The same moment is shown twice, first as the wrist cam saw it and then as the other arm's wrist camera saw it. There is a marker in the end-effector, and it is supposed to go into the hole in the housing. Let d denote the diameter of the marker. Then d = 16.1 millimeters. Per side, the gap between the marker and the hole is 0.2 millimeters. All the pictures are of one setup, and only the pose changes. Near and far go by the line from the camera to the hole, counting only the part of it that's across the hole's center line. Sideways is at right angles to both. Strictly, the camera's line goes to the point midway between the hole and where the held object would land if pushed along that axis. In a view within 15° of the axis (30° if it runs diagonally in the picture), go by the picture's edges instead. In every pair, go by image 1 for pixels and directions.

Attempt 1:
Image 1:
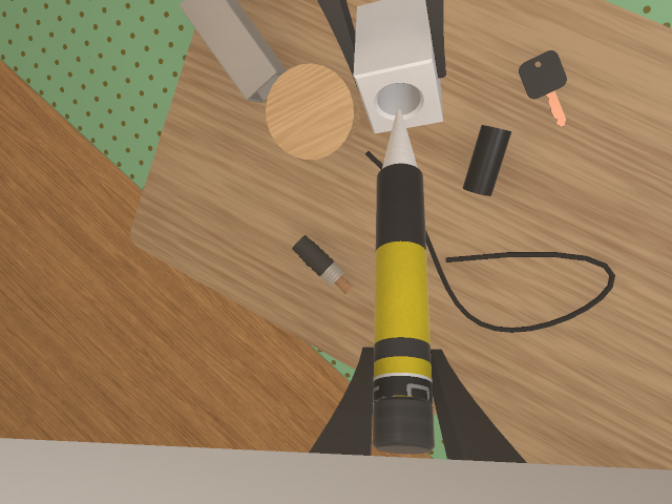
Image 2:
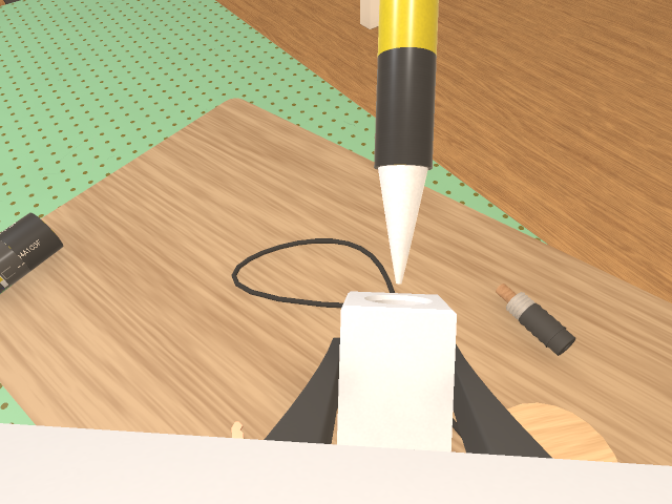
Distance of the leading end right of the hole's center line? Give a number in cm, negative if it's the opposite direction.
0.0

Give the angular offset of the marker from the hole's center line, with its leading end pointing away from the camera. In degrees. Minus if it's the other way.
0

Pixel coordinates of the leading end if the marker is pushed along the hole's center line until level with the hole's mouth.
(398, 102)

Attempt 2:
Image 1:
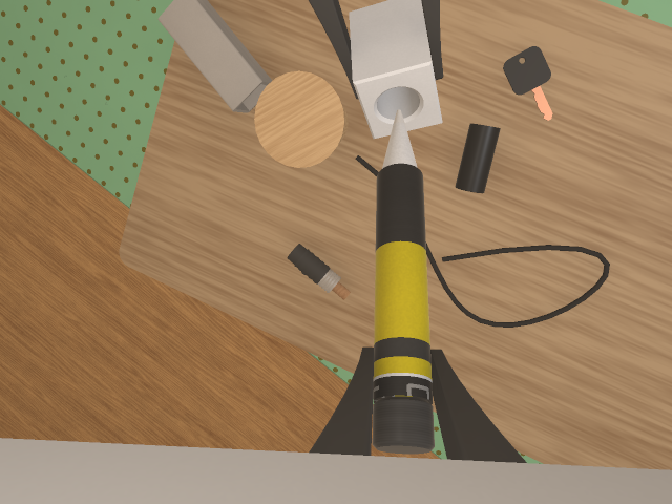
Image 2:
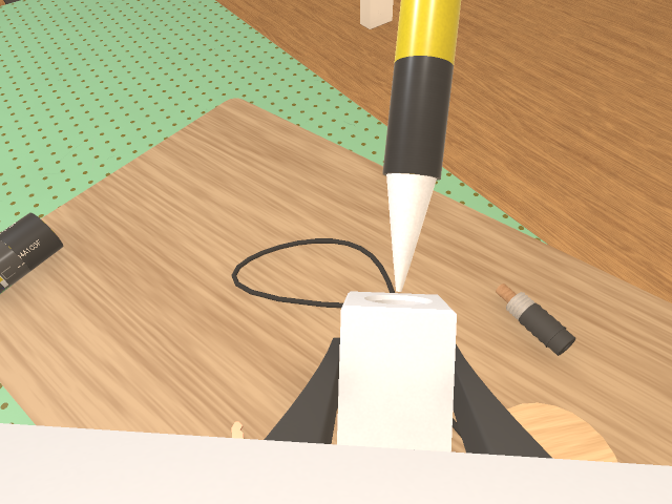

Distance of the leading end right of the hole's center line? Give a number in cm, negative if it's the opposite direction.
0.0

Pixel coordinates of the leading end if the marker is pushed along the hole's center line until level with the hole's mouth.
(398, 106)

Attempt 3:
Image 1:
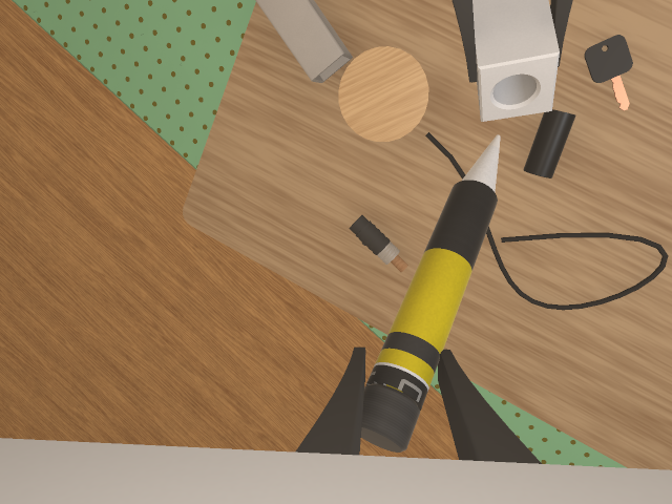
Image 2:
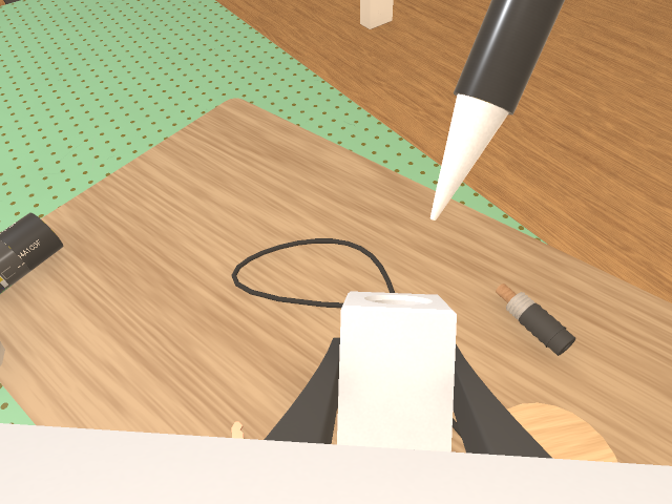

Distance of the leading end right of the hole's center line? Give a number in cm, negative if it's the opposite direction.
-0.8

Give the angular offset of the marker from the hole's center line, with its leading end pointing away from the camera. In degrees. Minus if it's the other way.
+14

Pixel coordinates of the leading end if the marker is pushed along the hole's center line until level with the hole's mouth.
(492, 91)

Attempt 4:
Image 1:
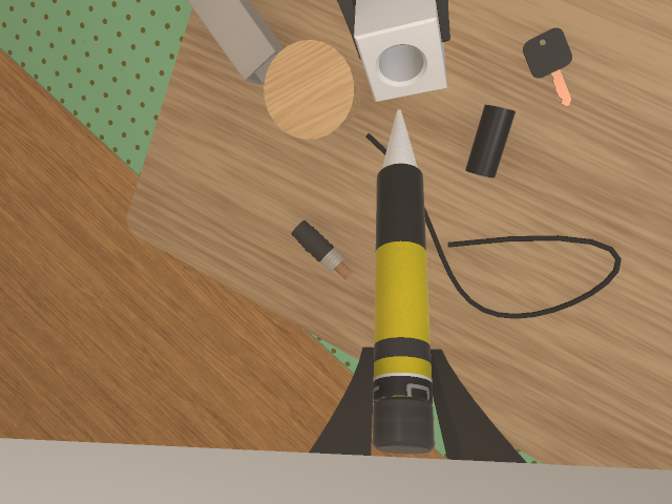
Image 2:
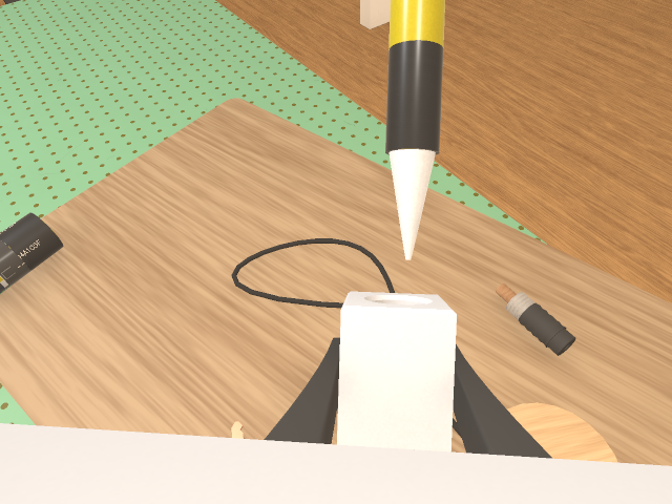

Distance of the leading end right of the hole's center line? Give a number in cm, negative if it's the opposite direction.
-0.1

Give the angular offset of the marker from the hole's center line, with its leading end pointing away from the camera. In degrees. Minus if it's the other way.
0

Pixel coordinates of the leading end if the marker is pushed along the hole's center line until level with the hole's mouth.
(398, 91)
